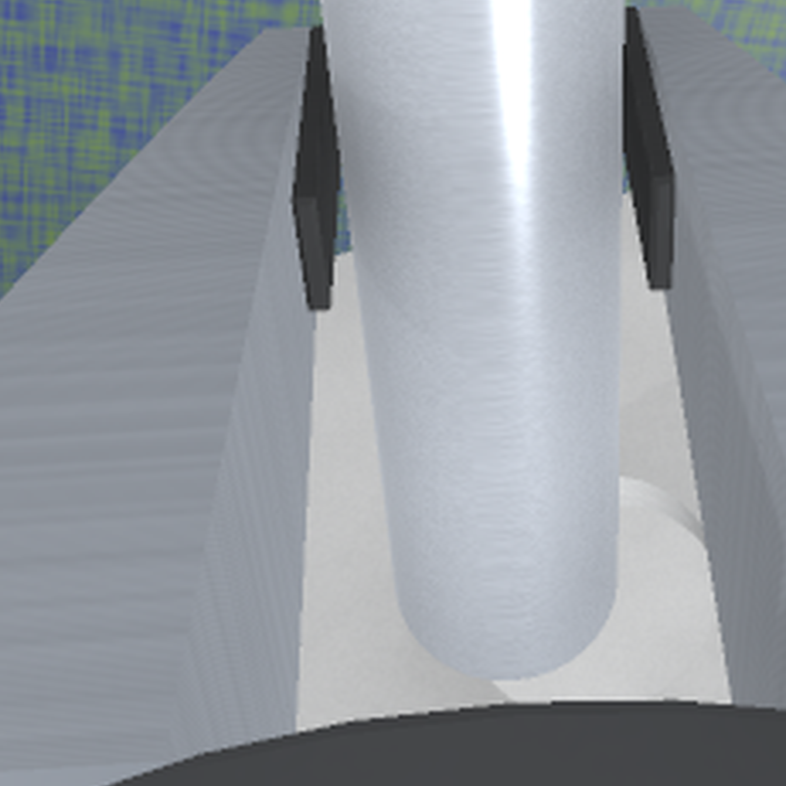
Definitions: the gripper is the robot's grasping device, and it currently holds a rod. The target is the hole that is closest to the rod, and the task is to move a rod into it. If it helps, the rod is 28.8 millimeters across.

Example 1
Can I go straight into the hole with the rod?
Not yet. Swing the rod's tail end 11° to the left and 5° further from the camera, pivoting on its leading end. Shift the rod 9.2 mm to the right and 4.7 mm nearer to the camera. Then guide it straight in.
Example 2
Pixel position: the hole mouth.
(589, 587)
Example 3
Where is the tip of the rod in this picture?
(505, 570)
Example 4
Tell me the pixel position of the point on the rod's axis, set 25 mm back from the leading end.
(498, 443)
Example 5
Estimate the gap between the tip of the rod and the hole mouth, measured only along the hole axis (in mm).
3.2 mm
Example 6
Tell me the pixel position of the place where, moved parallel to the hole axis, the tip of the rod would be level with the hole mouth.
(512, 586)
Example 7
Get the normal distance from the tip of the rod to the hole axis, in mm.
10.3 mm
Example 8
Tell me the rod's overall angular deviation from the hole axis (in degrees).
12°
